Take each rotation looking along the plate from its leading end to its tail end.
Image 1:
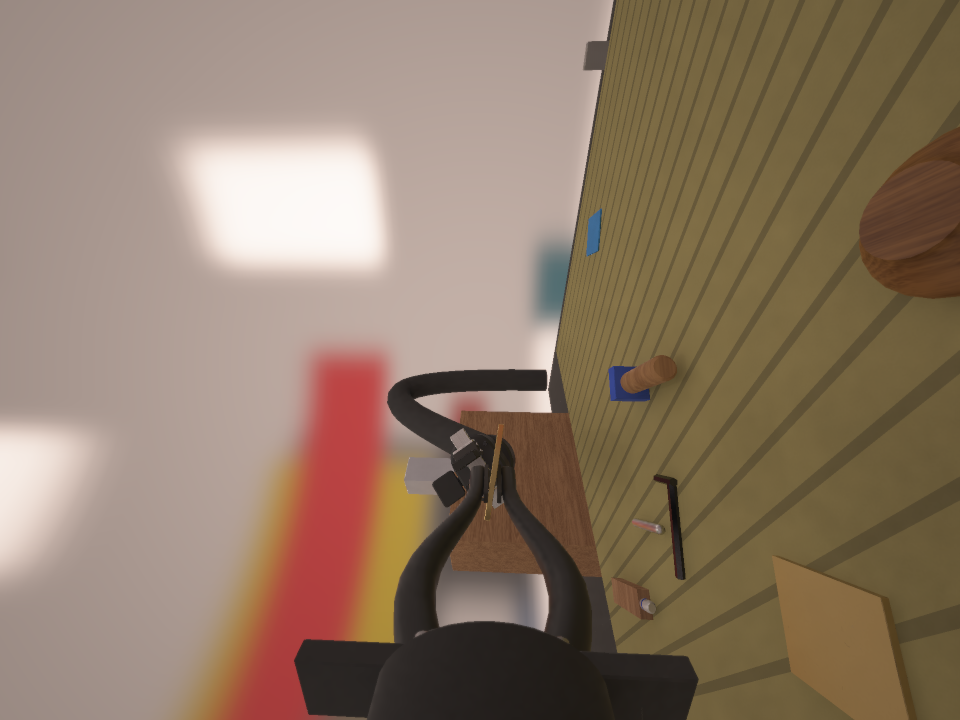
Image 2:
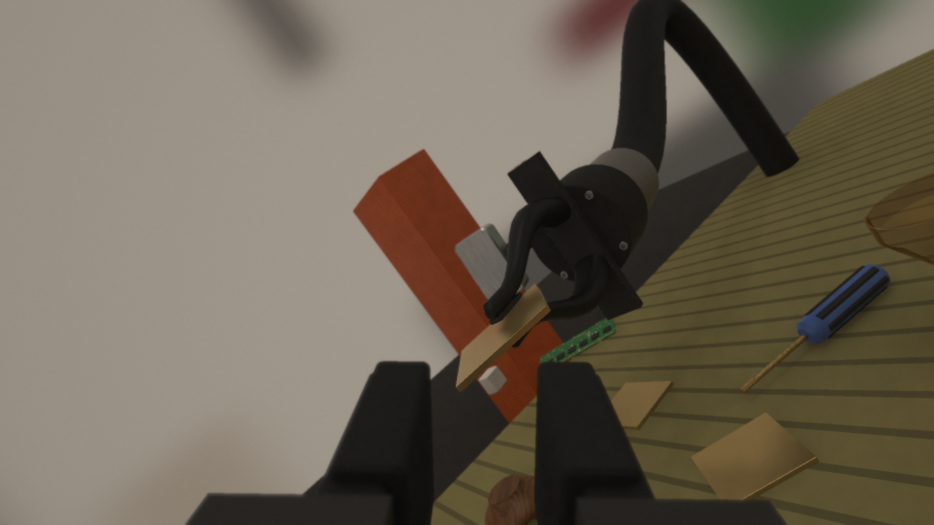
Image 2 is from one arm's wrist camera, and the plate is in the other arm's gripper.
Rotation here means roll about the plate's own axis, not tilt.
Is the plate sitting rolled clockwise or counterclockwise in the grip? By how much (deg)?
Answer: counterclockwise, 8.5°

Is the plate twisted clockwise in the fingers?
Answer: no
